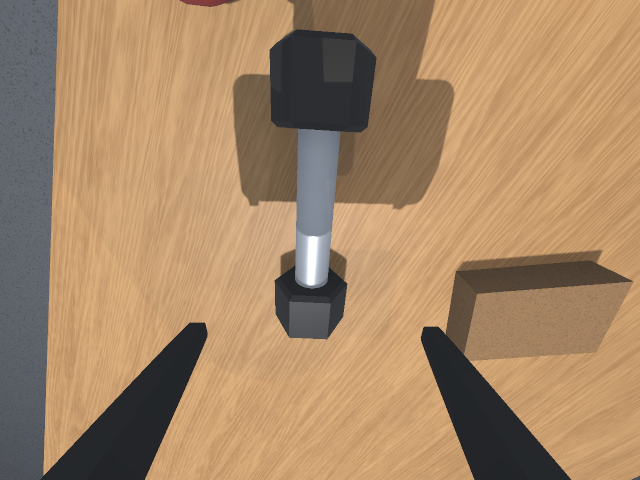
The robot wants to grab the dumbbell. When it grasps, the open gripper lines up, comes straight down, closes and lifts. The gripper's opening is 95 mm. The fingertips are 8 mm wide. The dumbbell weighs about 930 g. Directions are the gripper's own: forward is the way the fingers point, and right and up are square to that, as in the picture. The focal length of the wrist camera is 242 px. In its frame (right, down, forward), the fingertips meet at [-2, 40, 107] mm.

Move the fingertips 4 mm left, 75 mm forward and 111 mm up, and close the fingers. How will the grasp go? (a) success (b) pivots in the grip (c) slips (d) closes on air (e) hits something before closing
b

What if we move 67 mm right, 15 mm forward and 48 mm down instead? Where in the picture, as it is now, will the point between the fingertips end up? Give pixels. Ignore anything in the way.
[428, 375]
